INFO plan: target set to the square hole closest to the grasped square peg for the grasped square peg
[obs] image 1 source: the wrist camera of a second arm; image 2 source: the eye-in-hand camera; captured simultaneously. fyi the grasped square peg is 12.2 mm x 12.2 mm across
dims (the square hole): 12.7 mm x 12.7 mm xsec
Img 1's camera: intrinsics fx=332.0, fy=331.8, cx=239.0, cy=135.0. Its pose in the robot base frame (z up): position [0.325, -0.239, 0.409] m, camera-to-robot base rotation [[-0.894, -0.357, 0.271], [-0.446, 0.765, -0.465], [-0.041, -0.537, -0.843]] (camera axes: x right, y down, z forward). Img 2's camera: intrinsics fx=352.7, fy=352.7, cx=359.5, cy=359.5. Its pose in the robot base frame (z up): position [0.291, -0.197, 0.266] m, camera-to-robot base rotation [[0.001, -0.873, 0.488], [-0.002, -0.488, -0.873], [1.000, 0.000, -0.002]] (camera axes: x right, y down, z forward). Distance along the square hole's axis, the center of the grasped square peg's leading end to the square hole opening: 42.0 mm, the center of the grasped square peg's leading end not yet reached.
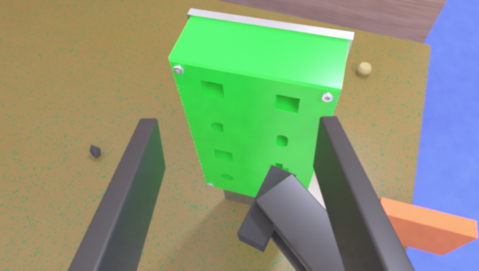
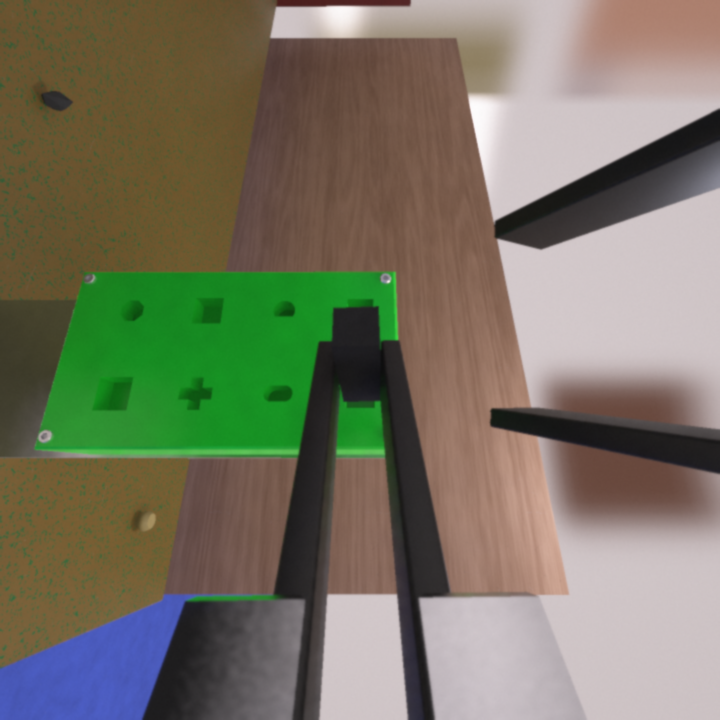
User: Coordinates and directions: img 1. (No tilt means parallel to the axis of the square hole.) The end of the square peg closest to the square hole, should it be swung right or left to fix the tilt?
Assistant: It should be swung left.

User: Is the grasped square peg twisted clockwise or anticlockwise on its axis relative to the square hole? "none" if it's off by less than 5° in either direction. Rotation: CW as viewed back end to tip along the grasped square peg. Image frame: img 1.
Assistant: none

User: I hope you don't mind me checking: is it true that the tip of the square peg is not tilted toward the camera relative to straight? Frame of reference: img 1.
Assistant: No

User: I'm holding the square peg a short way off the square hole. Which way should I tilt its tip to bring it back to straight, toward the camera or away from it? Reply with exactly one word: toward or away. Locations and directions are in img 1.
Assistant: away

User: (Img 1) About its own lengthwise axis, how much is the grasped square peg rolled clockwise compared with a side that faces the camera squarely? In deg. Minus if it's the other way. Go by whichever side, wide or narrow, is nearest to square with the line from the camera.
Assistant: -8

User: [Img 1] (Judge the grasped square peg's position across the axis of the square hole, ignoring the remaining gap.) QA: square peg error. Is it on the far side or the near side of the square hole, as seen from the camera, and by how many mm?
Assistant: Near side, 0.8 mm

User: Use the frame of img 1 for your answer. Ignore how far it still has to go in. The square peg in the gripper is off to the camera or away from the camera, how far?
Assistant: To the camera, 0.8 mm.

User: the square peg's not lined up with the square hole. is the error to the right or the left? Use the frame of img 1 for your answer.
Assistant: to the right

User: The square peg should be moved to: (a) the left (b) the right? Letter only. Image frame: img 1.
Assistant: a
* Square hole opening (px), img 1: (286, 104)
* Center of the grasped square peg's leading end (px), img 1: (283, 175)
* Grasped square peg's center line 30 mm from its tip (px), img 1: (255, 232)
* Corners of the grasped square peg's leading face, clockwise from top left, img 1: (271, 164), (296, 174), (294, 185), (271, 175)
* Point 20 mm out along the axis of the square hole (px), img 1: (278, 134)
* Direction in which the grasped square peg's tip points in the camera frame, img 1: [0.46, -0.78, 0.43]
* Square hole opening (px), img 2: (360, 393)
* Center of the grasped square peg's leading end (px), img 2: (361, 385)
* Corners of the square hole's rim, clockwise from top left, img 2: (346, 380), (374, 380), (374, 407), (346, 407)
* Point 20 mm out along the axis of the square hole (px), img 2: (360, 382)
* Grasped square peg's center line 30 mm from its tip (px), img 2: (356, 336)
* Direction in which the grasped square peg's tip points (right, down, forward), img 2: [0.04, 0.50, 0.87]
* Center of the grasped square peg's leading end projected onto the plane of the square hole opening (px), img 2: (361, 408)
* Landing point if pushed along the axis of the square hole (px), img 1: (299, 106)
